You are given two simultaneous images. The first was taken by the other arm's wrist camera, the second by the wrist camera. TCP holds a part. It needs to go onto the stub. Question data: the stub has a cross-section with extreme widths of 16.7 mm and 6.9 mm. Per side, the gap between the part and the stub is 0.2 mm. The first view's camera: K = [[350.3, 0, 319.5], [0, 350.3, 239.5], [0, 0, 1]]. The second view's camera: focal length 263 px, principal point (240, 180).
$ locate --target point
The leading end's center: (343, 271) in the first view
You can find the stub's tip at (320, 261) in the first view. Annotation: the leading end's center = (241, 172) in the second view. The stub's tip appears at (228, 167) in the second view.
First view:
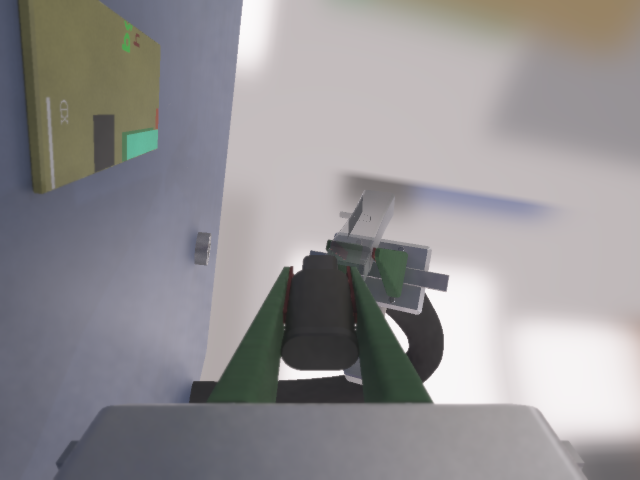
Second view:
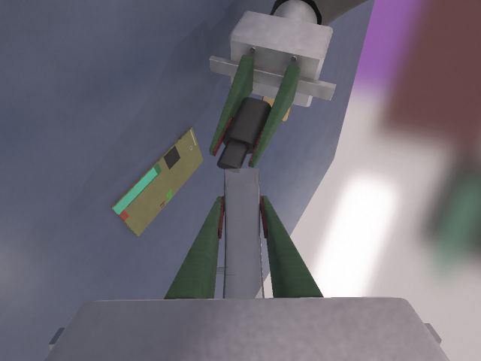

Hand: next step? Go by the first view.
Swing the part's back end 21 degrees to the left and 7 degrees away from the viewer, pivoting on its leading end. Move the part 11 mm to the left and 9 mm toward the viewer. Then slide it straight on.
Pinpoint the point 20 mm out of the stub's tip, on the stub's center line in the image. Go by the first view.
(320, 244)
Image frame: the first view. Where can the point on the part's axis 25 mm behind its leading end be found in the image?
(356, 246)
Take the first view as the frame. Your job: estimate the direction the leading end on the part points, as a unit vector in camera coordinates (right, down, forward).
[-0.35, 0.49, -0.80]
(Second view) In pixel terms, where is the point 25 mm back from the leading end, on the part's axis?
(242, 210)
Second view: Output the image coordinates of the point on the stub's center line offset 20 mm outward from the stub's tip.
(216, 191)
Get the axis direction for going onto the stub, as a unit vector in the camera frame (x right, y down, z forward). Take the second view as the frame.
[0.34, -0.80, 0.50]
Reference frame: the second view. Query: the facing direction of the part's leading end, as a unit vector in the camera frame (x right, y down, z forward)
[-0.01, -0.92, 0.40]
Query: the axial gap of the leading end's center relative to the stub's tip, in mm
5
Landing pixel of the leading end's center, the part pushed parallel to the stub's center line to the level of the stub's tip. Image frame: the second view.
(244, 165)
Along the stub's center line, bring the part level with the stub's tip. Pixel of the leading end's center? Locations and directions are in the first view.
(343, 276)
